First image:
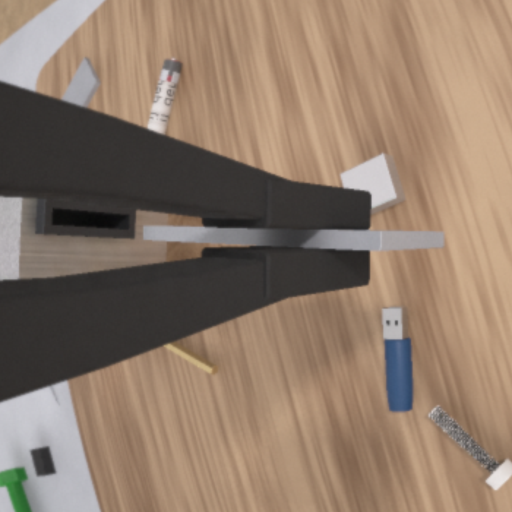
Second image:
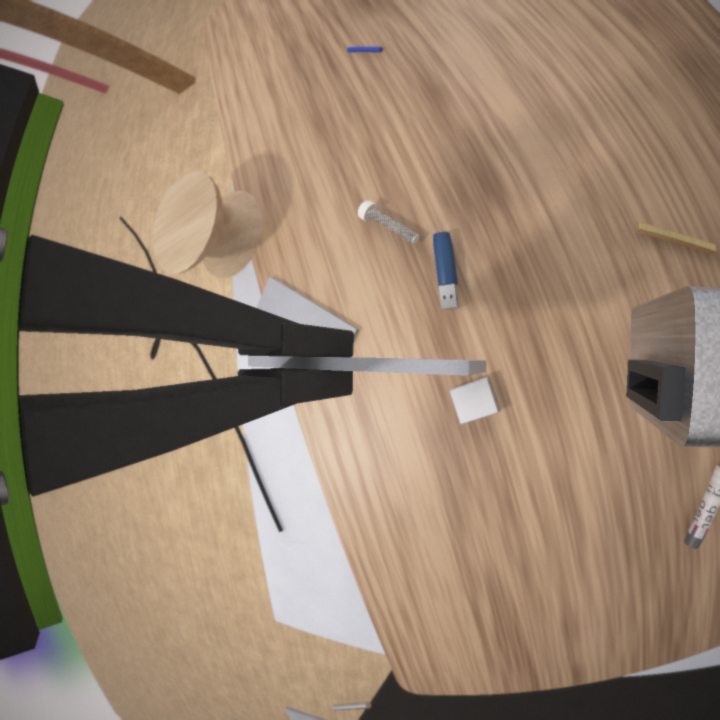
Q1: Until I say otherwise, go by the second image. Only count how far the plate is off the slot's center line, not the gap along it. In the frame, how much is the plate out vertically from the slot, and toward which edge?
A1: 3.7 mm, toward the top edge

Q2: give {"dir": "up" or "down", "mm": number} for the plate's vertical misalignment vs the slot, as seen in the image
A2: {"dir": "up", "mm": 3.7}

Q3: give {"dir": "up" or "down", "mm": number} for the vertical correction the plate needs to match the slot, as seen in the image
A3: {"dir": "down", "mm": 3.7}

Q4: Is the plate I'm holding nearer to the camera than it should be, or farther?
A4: It's farther than it should be.
